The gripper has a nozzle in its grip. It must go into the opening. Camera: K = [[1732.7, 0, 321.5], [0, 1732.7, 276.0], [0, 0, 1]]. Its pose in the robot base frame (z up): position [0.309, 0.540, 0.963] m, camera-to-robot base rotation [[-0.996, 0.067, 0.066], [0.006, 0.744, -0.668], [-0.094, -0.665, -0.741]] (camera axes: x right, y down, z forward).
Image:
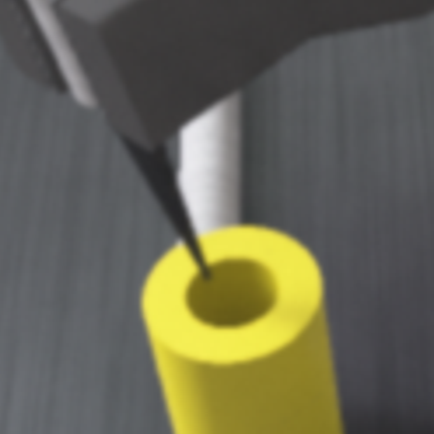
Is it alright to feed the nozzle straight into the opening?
Not yet. Tilt the nozzle's rear end 10° right and 6° closer to the camera, pivoting on its leading end. Move the nozzle 3 mm right. Then slide it straight in.
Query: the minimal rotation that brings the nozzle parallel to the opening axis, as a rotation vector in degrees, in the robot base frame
[-4, -11, 0]
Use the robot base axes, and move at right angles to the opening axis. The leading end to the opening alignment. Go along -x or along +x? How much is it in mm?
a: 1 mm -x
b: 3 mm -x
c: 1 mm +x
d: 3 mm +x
b
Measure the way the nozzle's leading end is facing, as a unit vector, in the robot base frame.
[-0.19, 0.07, -0.98]
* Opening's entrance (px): (231, 292)
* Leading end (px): (207, 277)
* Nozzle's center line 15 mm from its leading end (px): (172, 202)
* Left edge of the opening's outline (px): (184, 302)
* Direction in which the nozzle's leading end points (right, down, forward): [0.28, 0.69, 0.67]
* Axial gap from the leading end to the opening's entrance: 5 mm
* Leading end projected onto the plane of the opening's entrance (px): (213, 301)
